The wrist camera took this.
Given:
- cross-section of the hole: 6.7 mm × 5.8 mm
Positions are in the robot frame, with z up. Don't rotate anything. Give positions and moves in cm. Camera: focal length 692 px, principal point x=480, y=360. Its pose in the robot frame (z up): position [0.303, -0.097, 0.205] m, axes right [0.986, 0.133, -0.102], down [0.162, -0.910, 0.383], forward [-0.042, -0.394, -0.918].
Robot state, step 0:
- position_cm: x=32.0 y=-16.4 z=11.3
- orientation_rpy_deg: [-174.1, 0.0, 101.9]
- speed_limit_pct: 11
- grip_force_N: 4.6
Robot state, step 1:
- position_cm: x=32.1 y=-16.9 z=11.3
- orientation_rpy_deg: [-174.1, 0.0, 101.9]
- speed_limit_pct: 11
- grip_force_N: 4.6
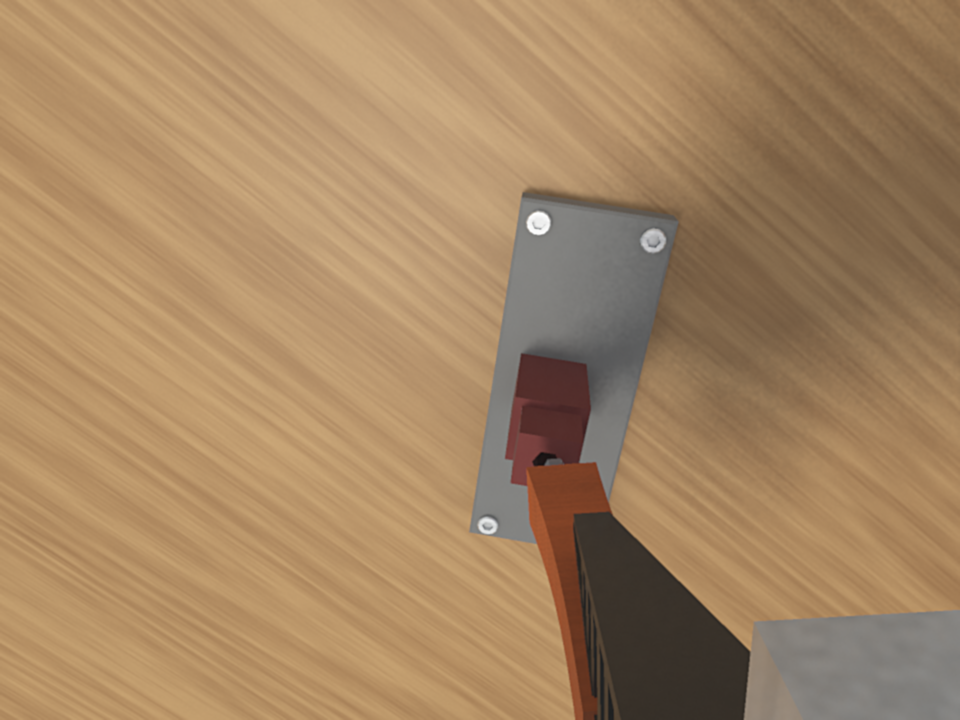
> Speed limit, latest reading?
11%

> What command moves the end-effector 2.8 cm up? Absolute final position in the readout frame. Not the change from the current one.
x=32.1 y=-16.9 z=14.1

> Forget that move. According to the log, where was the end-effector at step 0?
x=32.0 y=-16.4 z=11.3

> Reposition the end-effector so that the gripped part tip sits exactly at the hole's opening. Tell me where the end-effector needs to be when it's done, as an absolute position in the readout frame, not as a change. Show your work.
Now at x=32.1 y=-16.9 z=11.3
Move by x=-0.2 y=0.0 z=-0.2
x: 32.1 - 0.2 = 31.9
y: -16.9 + 0.0 = -16.9
z: 11.3 - 0.2 = 11.1
So: x=31.9 y=-16.9 z=11.1
